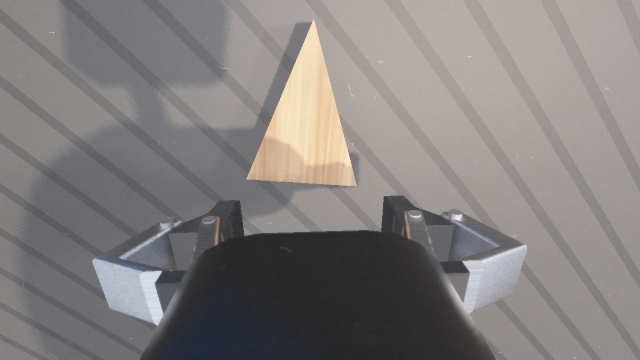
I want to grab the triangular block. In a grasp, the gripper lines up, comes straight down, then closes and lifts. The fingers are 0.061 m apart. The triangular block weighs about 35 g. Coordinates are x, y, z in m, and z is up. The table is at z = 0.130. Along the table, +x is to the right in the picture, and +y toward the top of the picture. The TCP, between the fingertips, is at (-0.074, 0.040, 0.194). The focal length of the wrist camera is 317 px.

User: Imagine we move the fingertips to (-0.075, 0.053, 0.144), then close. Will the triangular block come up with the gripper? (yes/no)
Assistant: no

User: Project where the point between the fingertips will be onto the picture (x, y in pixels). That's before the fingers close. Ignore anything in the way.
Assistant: (310, 149)

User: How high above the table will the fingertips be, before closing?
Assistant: 0.014 m

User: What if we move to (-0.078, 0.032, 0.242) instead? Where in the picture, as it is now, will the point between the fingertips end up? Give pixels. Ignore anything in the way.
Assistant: (303, 315)

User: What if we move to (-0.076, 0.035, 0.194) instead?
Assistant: (308, 224)

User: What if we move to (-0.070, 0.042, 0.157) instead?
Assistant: (319, 176)

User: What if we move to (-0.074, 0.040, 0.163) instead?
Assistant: (311, 186)

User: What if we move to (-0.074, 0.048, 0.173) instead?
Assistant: (311, 179)

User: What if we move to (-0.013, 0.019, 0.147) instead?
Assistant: (414, 203)

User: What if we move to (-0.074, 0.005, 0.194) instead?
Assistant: (313, 277)

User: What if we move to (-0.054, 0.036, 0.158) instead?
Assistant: (349, 186)
